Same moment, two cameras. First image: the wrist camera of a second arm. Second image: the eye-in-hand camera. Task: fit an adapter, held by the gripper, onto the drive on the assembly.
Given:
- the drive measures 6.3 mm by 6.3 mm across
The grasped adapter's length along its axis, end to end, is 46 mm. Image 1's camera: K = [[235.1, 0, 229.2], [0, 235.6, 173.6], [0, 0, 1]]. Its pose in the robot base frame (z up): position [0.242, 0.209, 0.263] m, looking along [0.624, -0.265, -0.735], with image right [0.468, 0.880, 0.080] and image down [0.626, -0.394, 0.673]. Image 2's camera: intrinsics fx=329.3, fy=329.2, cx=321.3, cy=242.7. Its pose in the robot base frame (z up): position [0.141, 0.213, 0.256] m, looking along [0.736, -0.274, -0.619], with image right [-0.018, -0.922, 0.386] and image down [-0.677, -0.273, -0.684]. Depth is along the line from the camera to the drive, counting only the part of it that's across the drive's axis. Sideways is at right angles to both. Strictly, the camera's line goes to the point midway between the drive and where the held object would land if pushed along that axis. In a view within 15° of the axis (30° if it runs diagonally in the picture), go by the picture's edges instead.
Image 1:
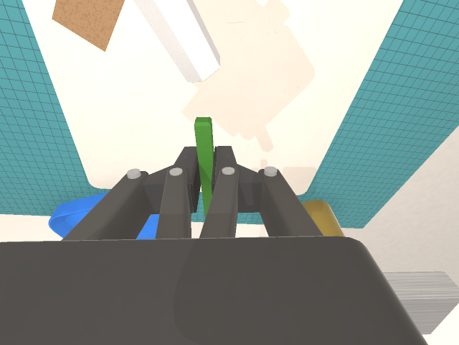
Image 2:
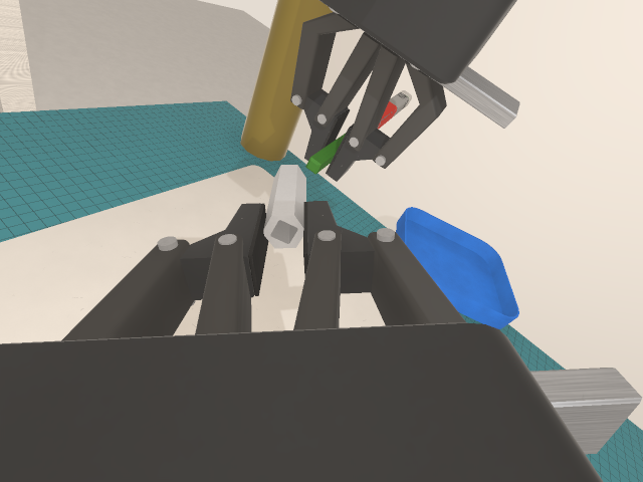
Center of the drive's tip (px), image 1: (202, 119)
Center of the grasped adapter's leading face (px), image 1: (204, 69)
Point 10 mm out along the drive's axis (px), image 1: (200, 93)
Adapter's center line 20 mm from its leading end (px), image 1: (167, 5)
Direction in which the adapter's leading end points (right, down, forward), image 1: [0.41, 0.52, 0.75]
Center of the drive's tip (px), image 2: (312, 166)
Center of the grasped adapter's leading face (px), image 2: (290, 177)
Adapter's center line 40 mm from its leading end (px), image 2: (285, 222)
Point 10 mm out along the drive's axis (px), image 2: (302, 173)
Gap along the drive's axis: 17.6 mm
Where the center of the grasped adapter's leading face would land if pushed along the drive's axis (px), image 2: (309, 164)
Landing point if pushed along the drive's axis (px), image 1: (207, 119)
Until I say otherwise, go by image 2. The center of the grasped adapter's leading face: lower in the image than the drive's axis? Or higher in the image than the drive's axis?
Higher
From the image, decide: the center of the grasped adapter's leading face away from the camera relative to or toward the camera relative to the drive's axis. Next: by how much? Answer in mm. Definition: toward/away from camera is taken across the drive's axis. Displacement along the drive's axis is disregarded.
Away, 0.8 mm
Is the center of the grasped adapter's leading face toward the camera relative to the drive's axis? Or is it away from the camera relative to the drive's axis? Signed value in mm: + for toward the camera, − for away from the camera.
-0.8
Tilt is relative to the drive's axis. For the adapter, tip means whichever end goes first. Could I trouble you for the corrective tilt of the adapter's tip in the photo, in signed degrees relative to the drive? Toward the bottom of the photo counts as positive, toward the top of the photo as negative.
+16°
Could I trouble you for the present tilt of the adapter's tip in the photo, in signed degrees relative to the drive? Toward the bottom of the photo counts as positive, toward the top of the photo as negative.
-16°
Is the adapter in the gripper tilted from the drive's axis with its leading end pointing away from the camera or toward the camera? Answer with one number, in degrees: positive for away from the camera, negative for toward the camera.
23
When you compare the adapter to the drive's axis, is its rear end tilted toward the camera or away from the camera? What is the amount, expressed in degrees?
Toward, 23°
